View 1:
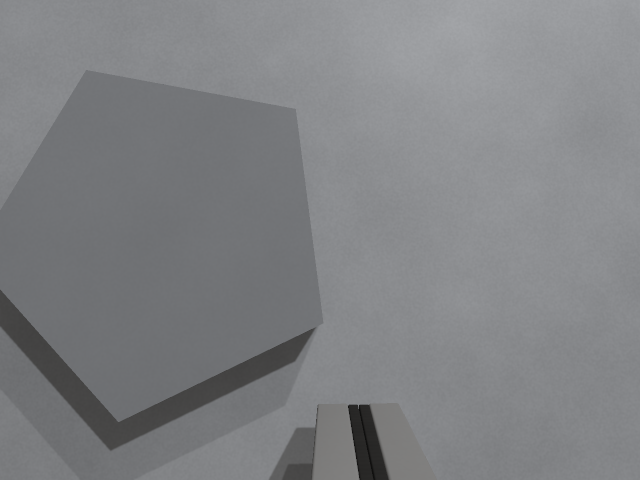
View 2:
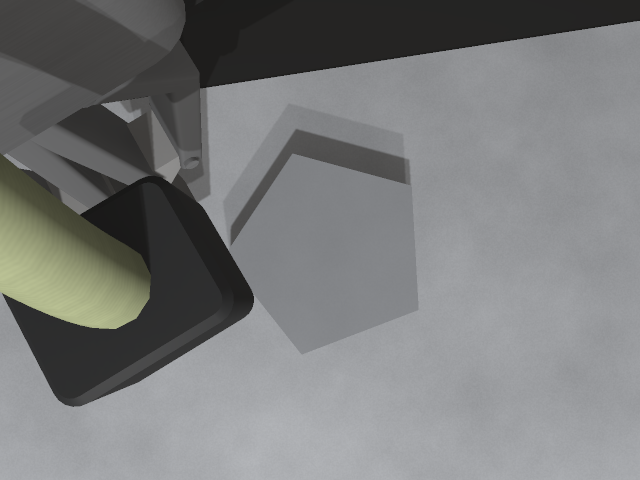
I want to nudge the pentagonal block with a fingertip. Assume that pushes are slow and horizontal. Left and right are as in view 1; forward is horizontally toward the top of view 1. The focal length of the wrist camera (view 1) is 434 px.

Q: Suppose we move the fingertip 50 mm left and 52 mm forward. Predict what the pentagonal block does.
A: It slides along with almost no turn.

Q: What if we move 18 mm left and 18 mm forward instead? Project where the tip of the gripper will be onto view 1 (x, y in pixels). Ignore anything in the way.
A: [282, 365]

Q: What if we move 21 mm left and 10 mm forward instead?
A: [269, 399]
